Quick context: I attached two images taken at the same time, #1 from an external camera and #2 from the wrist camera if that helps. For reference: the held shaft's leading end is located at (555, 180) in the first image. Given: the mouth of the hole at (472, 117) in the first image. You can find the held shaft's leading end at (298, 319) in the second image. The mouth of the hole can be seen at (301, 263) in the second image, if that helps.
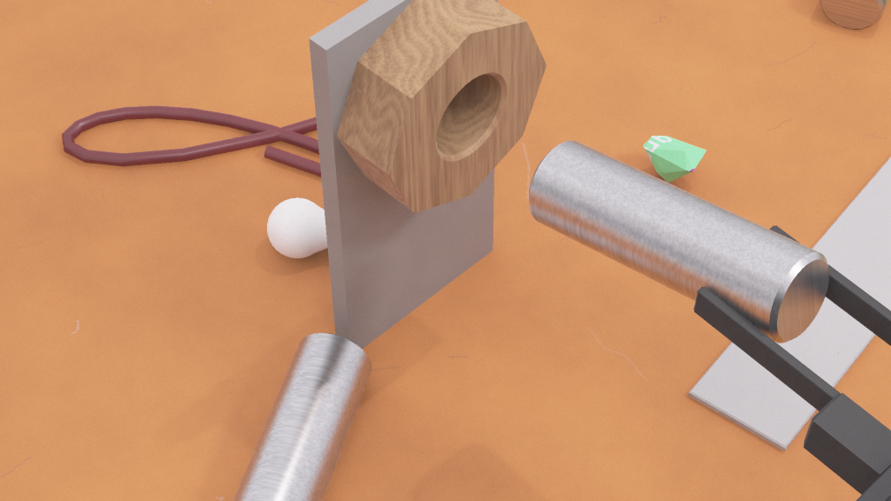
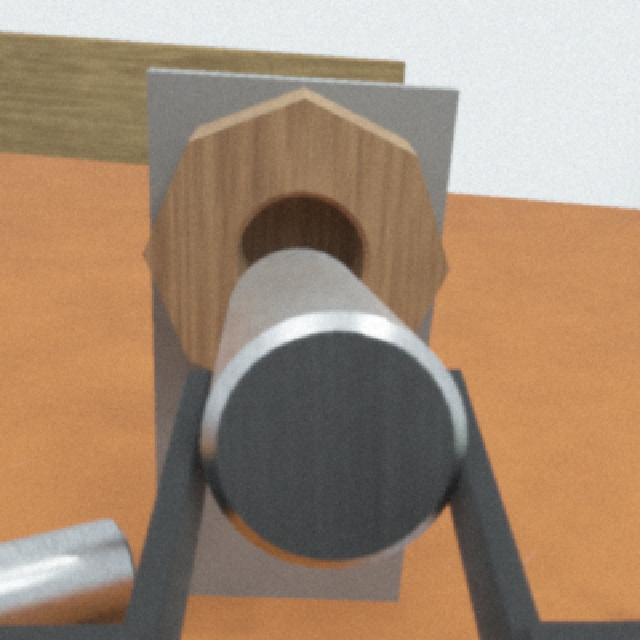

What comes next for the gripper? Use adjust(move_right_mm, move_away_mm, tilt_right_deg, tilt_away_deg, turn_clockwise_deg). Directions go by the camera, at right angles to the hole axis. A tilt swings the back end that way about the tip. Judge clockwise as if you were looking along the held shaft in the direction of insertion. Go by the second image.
adjust(1.0, -1.4, -2, 10, 0)
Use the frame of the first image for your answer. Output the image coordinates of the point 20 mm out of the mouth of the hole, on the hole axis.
(515, 147)
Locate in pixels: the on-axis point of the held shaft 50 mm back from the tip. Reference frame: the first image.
(677, 239)
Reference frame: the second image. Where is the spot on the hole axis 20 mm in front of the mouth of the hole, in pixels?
(301, 286)
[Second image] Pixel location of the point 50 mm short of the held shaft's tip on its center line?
(311, 366)
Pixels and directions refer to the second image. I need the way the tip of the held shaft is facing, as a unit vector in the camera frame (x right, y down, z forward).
[-0.06, -0.29, 0.95]
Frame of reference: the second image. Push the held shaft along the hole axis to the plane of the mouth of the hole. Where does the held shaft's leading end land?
(297, 268)
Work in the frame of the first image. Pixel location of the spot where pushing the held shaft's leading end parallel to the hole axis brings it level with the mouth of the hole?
(470, 121)
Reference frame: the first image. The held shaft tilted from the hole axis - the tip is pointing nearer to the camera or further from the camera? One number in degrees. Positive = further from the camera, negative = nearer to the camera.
7
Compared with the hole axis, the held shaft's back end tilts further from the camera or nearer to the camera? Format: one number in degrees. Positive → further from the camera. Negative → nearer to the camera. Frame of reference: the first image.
-7
